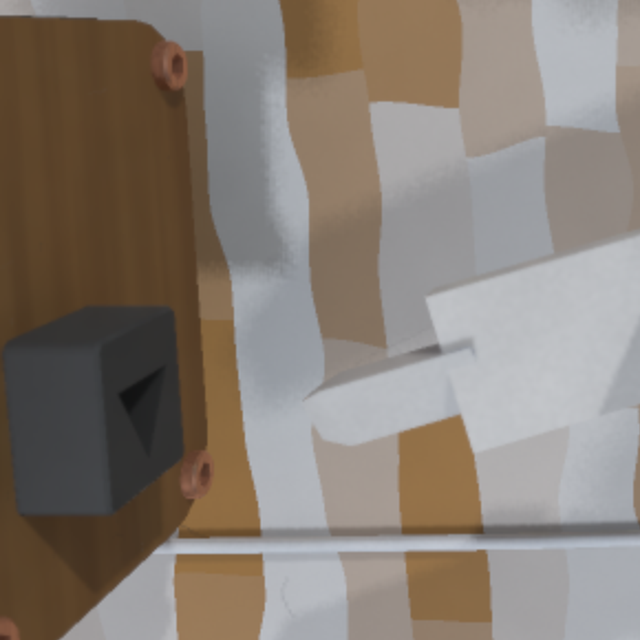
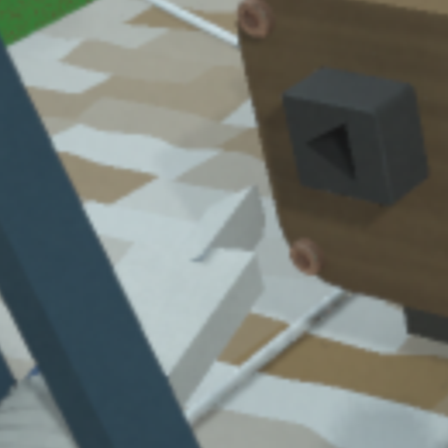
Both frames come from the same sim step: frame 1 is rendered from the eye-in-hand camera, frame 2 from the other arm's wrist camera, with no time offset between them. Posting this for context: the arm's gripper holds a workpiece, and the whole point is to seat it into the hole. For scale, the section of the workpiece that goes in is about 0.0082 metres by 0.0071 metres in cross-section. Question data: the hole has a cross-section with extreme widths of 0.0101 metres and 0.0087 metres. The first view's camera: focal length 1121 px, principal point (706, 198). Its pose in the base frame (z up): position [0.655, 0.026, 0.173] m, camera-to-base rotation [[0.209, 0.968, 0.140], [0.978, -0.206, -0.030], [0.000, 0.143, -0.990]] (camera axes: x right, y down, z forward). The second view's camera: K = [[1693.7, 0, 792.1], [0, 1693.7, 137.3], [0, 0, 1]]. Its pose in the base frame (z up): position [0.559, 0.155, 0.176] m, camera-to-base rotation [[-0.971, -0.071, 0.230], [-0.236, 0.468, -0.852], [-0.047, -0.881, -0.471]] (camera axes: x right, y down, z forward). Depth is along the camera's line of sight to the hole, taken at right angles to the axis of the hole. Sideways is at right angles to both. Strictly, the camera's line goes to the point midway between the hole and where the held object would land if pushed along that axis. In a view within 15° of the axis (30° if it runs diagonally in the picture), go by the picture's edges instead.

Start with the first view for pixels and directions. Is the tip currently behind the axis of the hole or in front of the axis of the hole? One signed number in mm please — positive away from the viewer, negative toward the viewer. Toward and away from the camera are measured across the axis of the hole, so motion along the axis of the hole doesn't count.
-1.5

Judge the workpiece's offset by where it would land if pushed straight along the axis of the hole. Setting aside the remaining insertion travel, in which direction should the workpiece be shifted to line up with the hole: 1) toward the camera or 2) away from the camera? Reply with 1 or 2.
2

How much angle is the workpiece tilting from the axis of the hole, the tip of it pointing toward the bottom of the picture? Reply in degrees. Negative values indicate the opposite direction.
16

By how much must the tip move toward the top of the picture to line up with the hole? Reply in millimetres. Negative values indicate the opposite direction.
0.5
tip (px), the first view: (313, 410)
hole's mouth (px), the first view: (145, 405)
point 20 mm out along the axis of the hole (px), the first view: (338, 405)
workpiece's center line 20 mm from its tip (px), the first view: (503, 354)
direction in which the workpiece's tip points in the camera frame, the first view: [-0.96, 0.28, -0.05]
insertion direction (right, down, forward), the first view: [-1.00, 0.00, 0.00]
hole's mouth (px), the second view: (335, 150)
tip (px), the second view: (249, 199)
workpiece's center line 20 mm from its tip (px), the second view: (181, 290)
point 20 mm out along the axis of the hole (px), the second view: (241, 216)
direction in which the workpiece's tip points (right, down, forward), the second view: [0.17, -0.55, 0.82]
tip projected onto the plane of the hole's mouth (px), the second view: (334, 141)
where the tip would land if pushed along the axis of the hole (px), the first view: (137, 410)

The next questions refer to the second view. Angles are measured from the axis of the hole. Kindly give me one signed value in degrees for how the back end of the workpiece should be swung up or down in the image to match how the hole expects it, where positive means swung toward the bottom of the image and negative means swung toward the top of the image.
-13°

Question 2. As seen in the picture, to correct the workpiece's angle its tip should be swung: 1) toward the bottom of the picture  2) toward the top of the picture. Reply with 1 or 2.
1
